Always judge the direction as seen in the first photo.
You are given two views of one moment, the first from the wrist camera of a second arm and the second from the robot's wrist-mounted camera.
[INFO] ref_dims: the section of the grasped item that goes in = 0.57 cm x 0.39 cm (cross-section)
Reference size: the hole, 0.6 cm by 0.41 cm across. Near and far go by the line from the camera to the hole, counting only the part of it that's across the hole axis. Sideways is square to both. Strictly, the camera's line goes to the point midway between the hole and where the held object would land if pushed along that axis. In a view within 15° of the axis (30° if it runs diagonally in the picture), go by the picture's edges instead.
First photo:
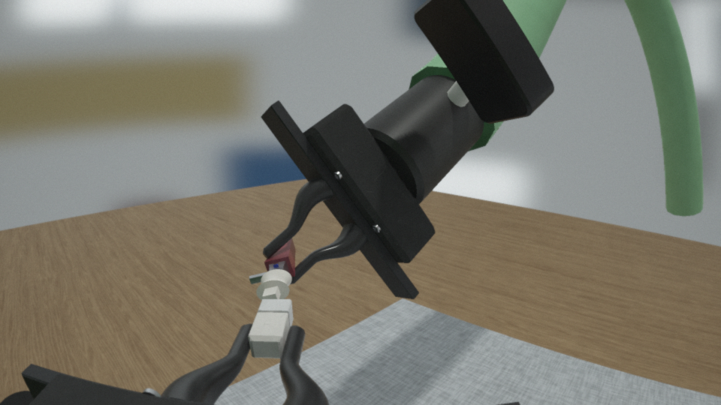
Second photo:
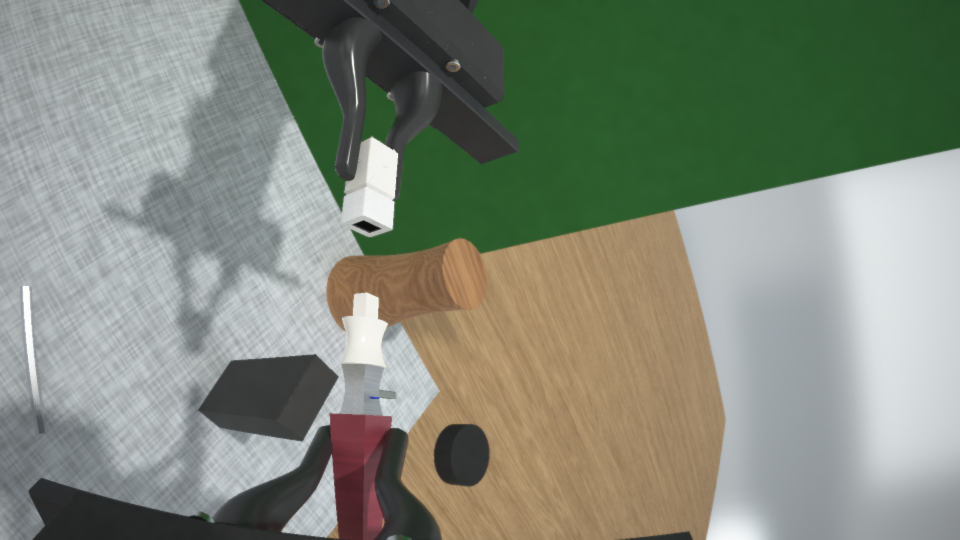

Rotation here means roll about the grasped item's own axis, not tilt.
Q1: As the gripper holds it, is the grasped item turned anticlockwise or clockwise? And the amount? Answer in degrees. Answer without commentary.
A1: clockwise, 21°
